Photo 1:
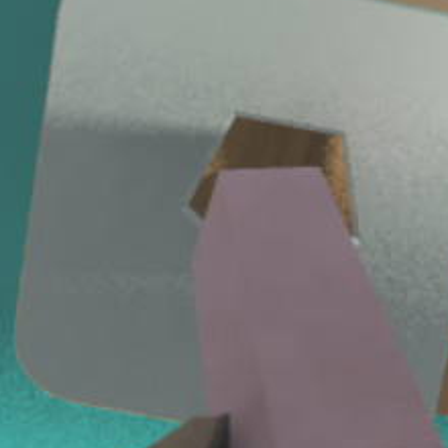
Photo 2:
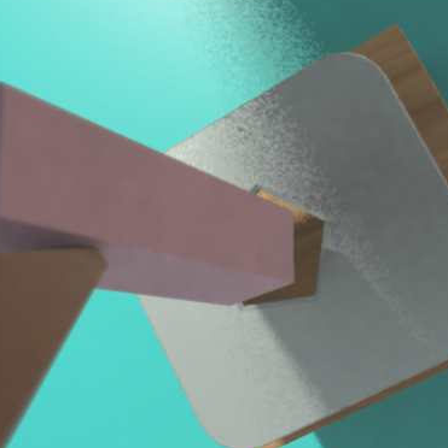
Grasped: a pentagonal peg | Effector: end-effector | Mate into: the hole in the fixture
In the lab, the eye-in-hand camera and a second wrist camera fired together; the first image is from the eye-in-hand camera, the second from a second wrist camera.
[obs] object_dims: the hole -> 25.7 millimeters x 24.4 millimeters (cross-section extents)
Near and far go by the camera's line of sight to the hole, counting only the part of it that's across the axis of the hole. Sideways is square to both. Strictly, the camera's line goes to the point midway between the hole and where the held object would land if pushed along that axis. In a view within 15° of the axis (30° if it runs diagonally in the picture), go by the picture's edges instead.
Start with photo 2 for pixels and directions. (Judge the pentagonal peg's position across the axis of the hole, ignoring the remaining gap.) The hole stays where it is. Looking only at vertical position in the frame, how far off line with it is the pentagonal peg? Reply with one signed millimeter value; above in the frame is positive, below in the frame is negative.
+1.4 mm

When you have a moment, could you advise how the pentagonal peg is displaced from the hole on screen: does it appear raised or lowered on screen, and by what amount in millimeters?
Raised, 1.4 mm

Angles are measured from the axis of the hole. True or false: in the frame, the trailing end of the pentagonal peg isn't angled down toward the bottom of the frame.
True

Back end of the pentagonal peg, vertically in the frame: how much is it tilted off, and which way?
10°, up

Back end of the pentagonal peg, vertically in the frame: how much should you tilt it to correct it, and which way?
10°, down

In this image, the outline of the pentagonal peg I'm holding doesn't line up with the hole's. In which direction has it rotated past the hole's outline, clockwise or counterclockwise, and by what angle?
Counterclockwise, 10°.

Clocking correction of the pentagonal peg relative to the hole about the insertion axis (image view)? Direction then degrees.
CW 10 deg

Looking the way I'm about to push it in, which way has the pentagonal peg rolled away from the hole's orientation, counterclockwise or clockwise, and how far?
Counterclockwise, 10°.

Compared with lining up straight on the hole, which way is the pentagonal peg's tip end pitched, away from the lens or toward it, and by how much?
Toward the lens, 4°
